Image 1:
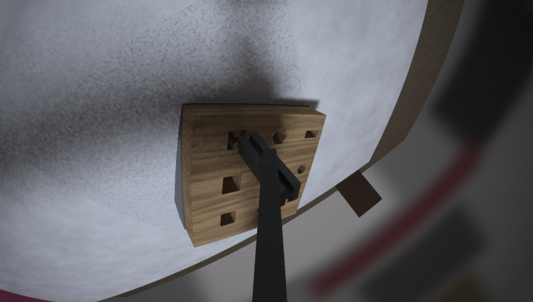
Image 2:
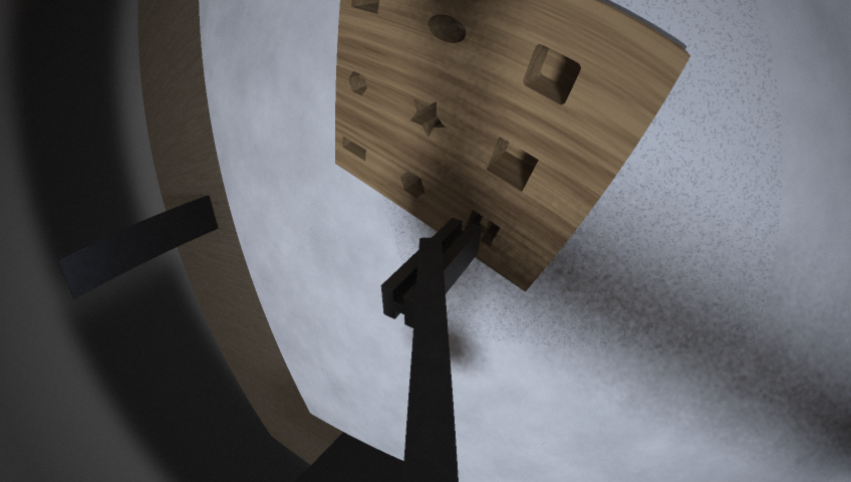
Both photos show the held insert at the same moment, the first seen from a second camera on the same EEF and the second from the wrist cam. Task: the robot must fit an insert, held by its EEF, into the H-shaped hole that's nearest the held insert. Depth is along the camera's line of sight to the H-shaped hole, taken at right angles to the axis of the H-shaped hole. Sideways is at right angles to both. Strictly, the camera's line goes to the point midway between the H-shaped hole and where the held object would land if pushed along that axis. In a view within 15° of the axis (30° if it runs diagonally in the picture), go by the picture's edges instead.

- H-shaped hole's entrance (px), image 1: (237, 140)
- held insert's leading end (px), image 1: (246, 142)
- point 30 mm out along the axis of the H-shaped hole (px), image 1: (256, 157)
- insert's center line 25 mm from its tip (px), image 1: (262, 161)
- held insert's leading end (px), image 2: (465, 235)
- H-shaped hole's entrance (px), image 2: (481, 229)
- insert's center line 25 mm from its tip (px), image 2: (442, 261)
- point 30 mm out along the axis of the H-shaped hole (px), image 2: (450, 265)
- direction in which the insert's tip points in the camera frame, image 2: [0.51, -0.48, 0.71]
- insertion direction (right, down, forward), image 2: [0.58, -0.58, 0.57]
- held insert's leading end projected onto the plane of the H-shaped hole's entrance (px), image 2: (473, 226)
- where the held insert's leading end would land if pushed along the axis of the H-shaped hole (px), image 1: (242, 138)
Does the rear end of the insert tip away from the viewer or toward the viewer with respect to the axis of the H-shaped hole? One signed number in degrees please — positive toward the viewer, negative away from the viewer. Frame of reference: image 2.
10.4
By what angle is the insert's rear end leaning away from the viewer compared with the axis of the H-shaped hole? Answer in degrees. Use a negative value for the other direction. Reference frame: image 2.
-10.4
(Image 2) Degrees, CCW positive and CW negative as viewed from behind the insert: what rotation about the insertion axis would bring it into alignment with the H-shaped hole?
-17.4°
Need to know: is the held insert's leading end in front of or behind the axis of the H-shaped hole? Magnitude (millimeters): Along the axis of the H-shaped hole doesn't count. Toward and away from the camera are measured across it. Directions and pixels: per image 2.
behind, 2 mm
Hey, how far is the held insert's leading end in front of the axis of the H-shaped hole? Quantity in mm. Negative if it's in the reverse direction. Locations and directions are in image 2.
-2
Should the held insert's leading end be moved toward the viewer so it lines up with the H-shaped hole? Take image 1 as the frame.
yes
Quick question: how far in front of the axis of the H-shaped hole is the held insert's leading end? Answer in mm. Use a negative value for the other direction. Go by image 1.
-2
